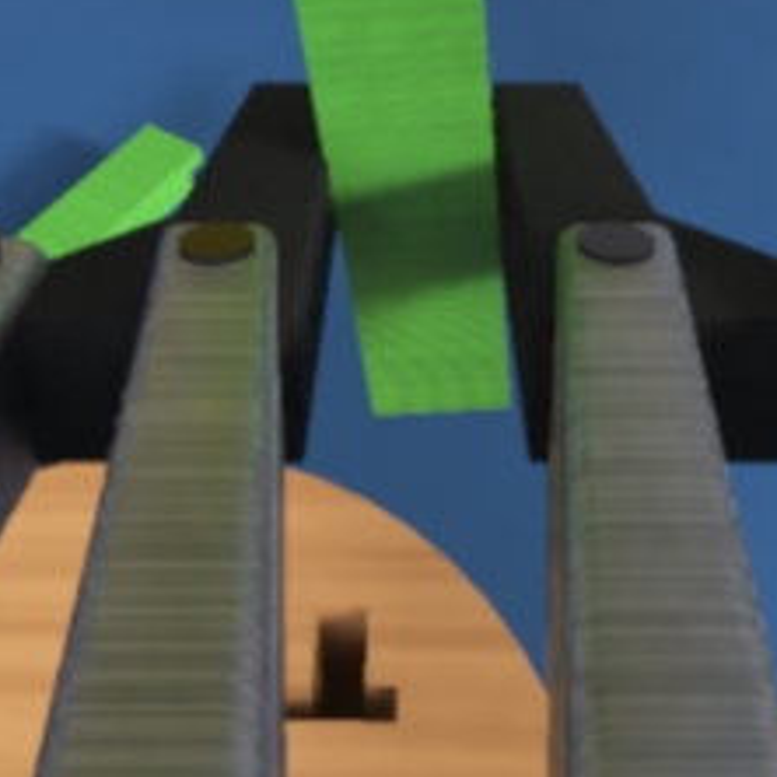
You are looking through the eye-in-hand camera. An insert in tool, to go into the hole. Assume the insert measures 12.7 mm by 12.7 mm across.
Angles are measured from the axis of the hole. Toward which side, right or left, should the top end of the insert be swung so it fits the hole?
right

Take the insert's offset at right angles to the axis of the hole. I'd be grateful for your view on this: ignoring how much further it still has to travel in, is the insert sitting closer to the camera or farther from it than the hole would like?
farther

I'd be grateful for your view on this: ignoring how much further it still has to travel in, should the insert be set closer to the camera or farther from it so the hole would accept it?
closer

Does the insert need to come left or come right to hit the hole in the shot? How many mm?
Left, 10.1 mm

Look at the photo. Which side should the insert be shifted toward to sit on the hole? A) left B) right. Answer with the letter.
A

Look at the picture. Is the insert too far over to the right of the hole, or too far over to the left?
right
